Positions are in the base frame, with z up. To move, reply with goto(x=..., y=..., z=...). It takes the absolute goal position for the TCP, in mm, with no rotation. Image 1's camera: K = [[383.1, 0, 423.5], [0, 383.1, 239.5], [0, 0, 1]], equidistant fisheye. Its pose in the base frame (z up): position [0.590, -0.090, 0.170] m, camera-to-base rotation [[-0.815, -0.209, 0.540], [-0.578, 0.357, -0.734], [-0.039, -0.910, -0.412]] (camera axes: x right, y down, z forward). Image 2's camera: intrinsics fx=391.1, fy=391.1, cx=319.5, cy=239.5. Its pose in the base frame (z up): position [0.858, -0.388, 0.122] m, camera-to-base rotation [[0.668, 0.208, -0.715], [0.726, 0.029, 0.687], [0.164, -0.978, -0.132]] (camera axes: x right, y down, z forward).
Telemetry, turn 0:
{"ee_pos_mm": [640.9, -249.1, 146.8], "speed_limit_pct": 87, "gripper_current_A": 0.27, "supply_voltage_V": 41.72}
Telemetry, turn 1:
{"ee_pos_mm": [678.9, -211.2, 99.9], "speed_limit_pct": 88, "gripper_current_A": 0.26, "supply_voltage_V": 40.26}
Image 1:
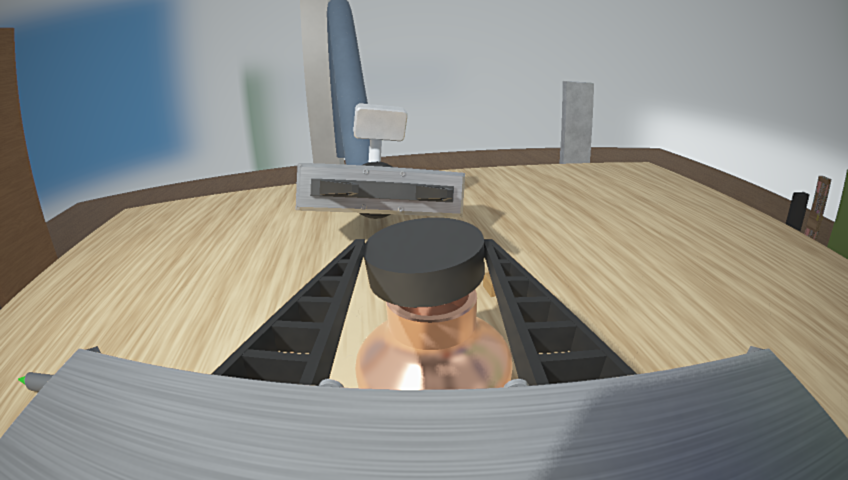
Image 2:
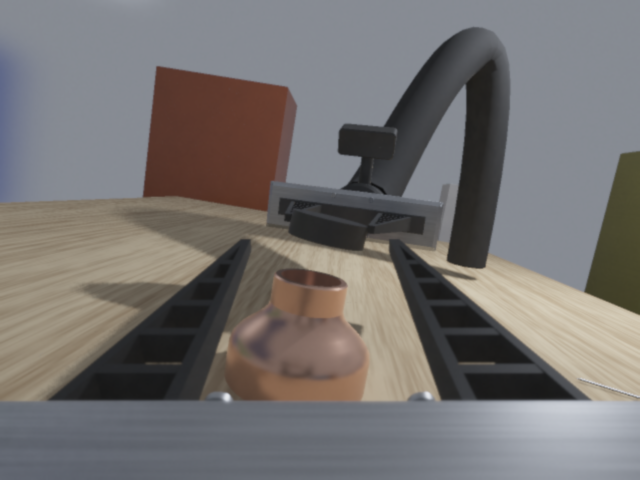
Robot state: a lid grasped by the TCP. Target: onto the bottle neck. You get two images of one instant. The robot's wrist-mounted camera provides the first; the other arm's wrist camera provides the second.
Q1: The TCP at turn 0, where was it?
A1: [640.9, -249.1, 146.8]

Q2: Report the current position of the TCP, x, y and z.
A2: [678.9, -211.2, 99.9]

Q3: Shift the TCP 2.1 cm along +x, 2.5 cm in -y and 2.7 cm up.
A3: goto(x=699.9, y=-236.2, z=126.9)
